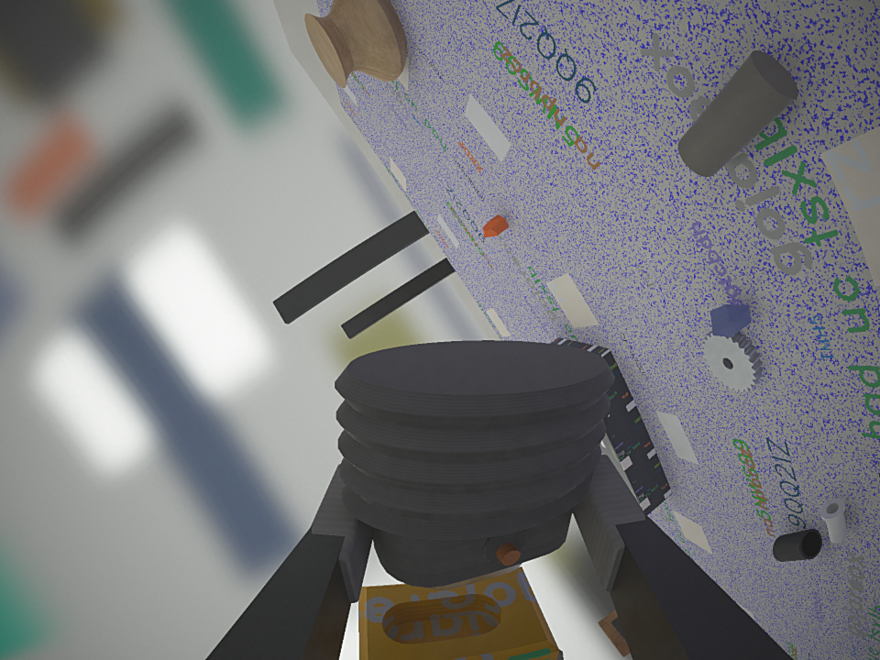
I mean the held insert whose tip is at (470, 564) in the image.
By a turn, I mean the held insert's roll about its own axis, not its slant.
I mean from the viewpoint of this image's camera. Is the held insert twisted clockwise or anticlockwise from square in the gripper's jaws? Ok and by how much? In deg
23 degrees anticlockwise
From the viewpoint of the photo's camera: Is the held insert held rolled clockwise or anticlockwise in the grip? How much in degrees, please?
23 degrees anticlockwise
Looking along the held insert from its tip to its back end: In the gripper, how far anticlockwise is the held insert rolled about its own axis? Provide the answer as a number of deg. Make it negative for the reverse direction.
-23
